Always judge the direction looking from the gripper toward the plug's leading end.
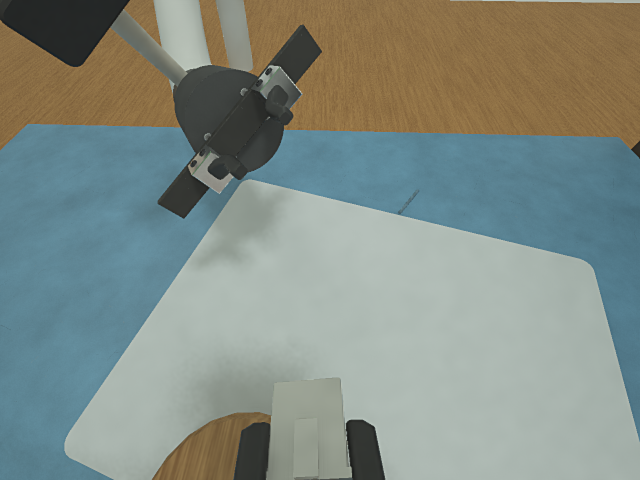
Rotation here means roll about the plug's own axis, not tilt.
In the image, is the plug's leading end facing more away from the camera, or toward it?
away
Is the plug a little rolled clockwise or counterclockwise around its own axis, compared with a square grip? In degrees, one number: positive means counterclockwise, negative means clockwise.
8.4
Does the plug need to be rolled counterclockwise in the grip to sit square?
no
